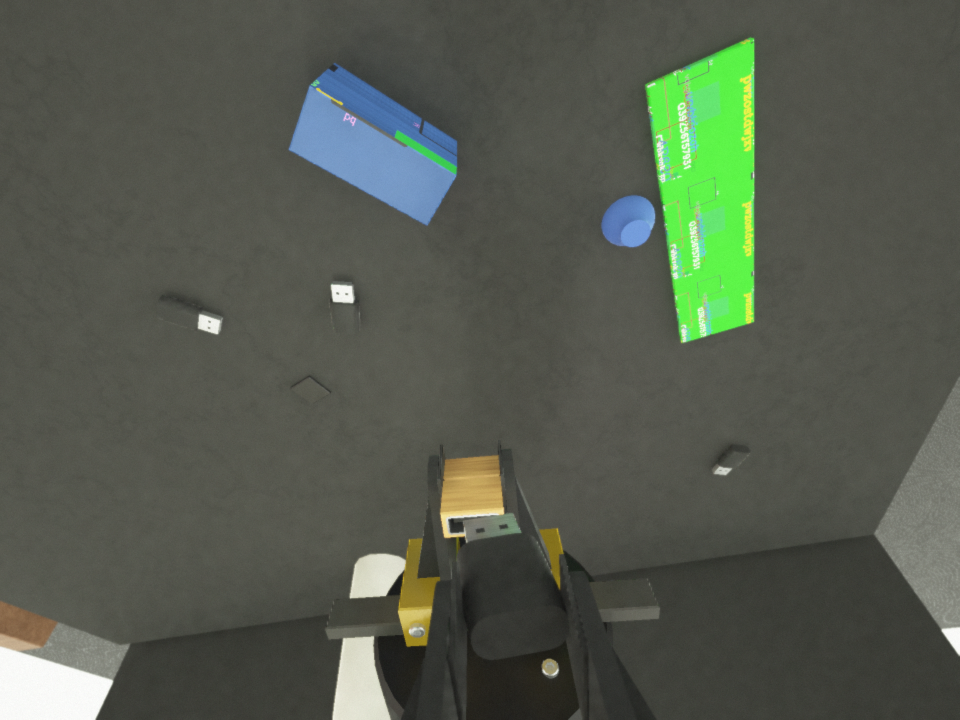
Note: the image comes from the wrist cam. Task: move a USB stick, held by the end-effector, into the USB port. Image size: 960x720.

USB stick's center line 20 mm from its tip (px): (504, 577)
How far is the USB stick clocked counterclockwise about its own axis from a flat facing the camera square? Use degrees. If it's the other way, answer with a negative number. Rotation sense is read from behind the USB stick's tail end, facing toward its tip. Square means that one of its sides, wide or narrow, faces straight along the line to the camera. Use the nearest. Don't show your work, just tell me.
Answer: -9
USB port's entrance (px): (473, 524)
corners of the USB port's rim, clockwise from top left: (447, 518), (497, 514), (498, 529), (450, 533)
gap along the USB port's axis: 4.5 mm
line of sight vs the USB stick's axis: 30°
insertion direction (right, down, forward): [0.01, -0.38, 0.92]
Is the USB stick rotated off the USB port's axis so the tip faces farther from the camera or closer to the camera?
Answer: farther
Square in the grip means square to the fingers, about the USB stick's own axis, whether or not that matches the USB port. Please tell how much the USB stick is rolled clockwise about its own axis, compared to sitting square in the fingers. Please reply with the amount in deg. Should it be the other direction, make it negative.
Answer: -1
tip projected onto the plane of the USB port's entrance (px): (488, 511)
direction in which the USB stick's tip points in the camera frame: [-0.10, -0.16, 0.98]
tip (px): (489, 524)
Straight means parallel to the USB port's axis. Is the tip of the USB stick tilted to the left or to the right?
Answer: The tip is tilted to the left.
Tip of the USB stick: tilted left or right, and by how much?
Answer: Left by 7°
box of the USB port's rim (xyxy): [447, 514, 498, 533]
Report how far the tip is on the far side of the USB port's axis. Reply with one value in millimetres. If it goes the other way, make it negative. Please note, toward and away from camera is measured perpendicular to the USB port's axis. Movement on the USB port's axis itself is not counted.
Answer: -3.7
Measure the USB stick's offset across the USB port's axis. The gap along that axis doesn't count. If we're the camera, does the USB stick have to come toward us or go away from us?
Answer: away from us
